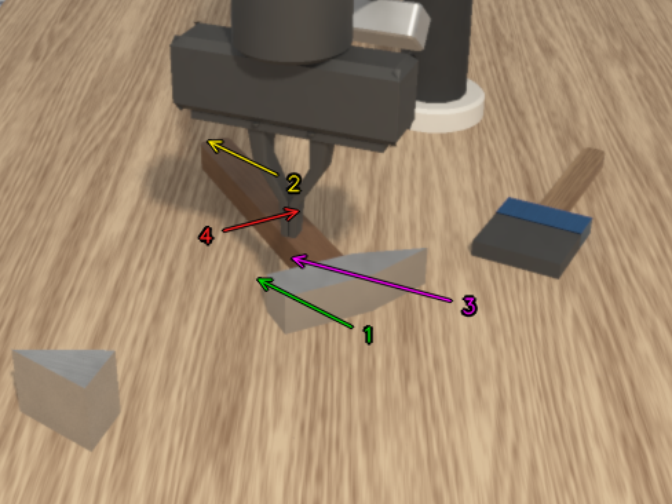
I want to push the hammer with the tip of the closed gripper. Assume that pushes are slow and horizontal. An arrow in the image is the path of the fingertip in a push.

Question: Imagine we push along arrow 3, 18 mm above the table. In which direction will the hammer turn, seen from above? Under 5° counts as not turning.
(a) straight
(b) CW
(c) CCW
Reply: c
